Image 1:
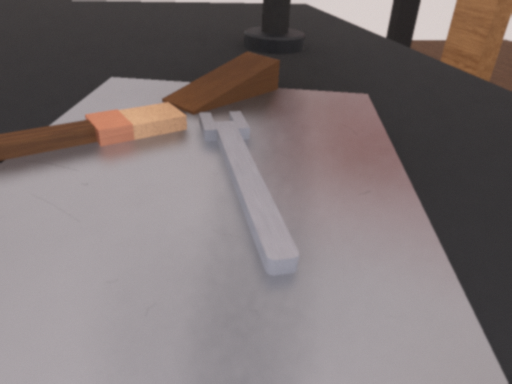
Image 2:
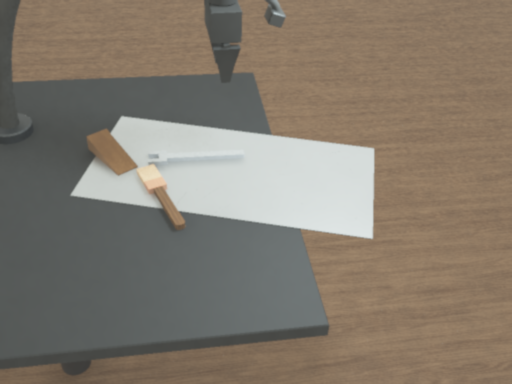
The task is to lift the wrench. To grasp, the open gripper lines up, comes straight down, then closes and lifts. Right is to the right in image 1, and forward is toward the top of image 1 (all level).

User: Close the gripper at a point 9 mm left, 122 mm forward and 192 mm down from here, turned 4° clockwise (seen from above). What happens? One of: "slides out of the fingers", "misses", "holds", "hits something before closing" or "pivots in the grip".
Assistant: misses
